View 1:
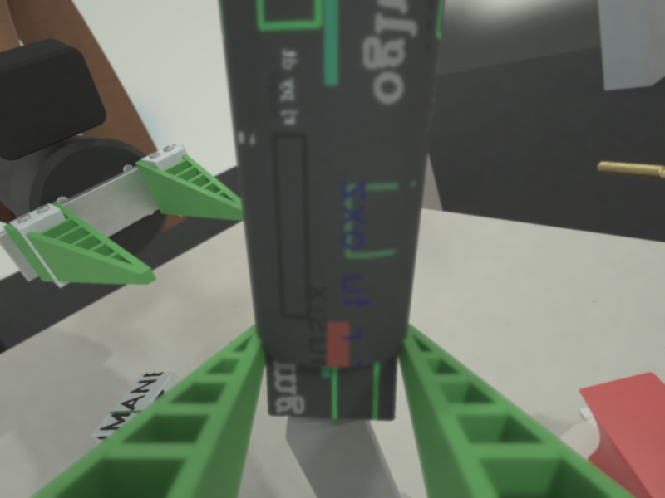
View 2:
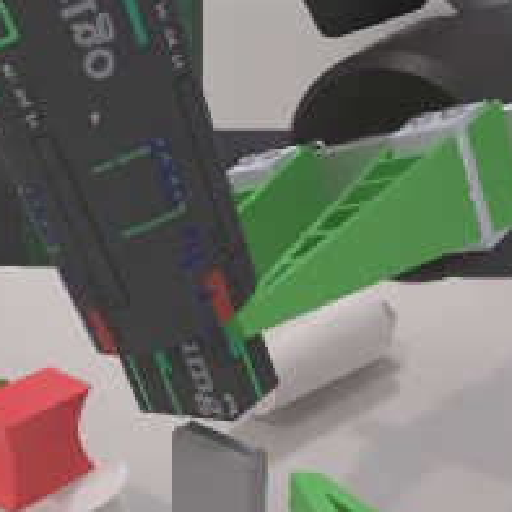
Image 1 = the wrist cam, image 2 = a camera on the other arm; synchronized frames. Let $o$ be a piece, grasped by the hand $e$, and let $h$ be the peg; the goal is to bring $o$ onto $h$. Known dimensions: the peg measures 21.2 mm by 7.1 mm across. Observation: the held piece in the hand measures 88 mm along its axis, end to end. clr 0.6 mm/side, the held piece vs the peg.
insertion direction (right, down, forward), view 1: [0.32, 0.85, 0.41]
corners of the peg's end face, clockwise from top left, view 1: [286, 415], [356, 396], [358, 412], [285, 432]

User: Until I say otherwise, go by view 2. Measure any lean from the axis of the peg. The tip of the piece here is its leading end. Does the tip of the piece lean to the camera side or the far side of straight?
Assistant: It leans to the camera side, by 4.5°.

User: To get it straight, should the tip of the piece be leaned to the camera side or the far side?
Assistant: Lean it 4.5° to the far side.

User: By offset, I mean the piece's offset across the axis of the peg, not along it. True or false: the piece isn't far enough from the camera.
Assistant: False

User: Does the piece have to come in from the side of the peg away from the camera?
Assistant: Yes
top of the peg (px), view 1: [321, 414]
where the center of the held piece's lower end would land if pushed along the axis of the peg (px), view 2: [207, 424]
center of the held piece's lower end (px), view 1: [332, 399]
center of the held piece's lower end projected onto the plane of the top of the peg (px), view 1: [340, 416]

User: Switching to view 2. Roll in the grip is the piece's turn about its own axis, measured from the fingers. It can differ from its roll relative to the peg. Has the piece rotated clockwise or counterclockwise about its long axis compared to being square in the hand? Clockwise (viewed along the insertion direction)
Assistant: clockwise
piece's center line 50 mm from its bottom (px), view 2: [124, 180]
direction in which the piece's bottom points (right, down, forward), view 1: [0.00, 0.96, 0.28]
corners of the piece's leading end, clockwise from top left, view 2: [138, 412], [185, 378], [282, 383], [234, 422]

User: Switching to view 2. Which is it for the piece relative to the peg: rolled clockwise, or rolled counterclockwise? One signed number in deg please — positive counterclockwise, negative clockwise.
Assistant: -3.8

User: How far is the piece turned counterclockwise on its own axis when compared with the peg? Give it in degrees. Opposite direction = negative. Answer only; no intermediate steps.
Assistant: -3.8
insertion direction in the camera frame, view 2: [0.02, 0.92, 0.40]
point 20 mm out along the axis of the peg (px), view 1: [294, 356]

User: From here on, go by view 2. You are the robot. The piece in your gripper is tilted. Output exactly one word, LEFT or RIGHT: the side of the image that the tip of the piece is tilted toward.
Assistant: RIGHT
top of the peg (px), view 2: [218, 437]

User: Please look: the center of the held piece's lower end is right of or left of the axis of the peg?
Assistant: left

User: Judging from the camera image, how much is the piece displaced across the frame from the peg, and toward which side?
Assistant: 2.4 mm toward the left
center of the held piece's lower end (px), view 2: [207, 398]

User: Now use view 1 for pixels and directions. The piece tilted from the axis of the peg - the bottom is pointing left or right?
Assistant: left
